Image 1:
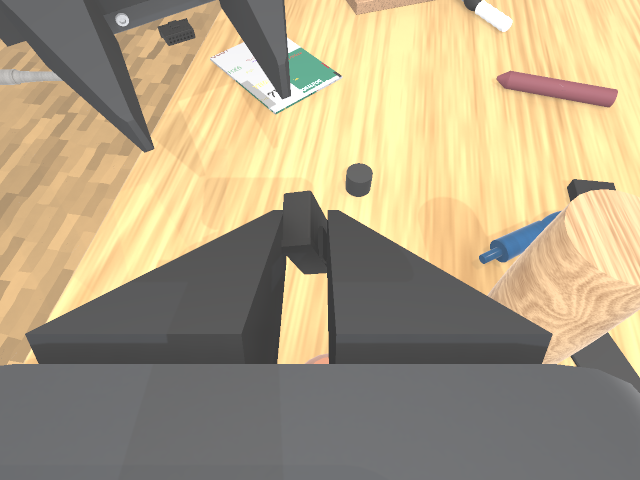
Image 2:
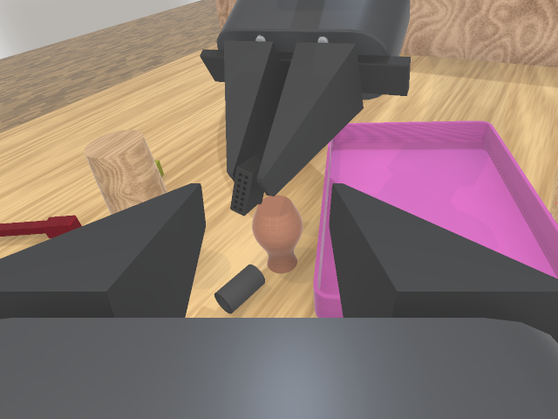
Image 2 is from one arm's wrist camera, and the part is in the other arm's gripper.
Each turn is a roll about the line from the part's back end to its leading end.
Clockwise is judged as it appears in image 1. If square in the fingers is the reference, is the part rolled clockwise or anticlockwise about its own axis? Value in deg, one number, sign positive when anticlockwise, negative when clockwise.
+13.9
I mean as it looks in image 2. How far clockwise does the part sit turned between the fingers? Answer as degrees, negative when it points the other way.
+13.9
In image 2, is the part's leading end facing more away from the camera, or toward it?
toward
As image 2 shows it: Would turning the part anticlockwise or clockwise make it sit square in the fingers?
anticlockwise
